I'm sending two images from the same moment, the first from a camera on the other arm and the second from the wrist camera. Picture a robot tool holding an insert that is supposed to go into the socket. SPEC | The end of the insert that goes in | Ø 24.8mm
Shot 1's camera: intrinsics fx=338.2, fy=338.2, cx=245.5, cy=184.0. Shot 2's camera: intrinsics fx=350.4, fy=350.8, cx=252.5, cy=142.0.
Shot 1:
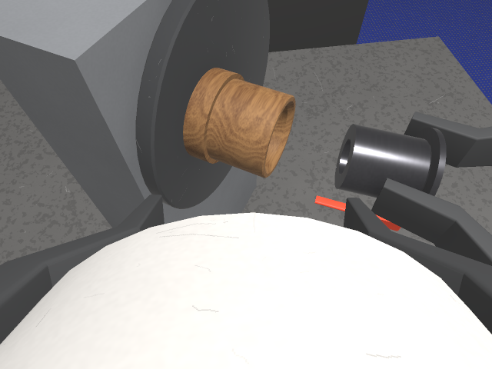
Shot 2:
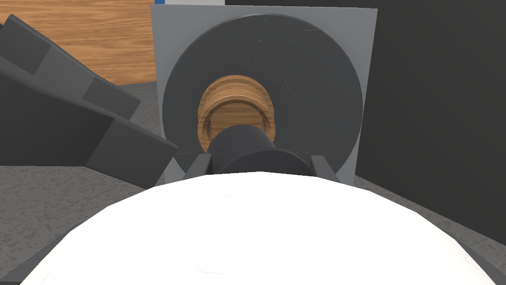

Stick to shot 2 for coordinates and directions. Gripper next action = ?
Swing the insert's rear end 12° to the left and 6° nearer to the camera, pivoting on its leading end. Move the insert 0.9 mm to the left and 0.6 mm further from the camera. Then slide it straight in.
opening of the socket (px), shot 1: (280, 138)
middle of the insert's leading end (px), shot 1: (344, 156)
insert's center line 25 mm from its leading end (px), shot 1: (411, 171)
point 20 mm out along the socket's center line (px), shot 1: (329, 154)
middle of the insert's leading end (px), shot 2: (239, 155)
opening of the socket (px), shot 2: (236, 133)
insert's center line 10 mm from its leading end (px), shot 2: (246, 169)
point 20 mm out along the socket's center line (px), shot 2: (237, 151)
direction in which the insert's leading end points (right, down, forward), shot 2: [-0.27, -0.44, 0.86]
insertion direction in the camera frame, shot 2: [-0.05, -0.37, 0.93]
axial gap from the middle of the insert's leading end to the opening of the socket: 25.5 mm
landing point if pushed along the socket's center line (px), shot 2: (238, 131)
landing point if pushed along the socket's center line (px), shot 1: (281, 135)
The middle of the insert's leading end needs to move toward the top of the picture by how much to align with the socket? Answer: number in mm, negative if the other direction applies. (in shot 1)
-1.1
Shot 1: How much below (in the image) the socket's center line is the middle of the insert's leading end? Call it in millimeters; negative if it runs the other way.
-1.1
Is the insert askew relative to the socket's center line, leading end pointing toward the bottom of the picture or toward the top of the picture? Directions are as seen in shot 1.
down
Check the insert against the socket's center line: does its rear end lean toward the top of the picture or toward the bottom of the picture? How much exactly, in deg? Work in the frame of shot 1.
up, 6°
